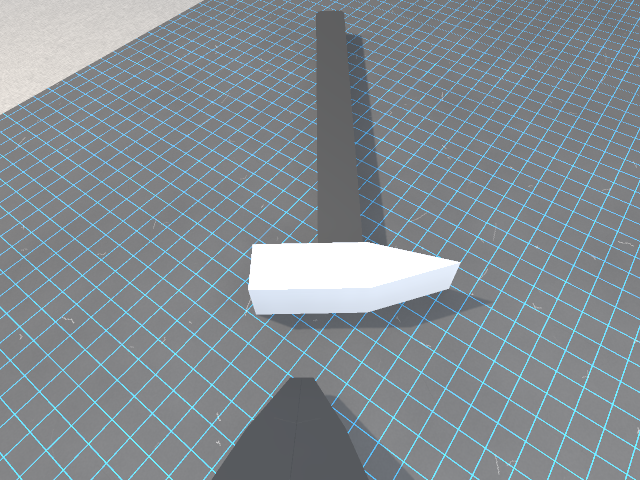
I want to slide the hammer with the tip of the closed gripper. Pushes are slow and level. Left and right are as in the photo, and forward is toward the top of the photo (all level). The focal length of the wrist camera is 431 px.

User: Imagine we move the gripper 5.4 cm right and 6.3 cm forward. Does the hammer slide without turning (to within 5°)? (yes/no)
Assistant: no

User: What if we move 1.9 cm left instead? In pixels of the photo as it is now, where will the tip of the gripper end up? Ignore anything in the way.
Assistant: (249, 384)

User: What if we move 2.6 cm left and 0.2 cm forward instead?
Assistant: (230, 380)

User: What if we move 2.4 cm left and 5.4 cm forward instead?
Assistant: (248, 257)
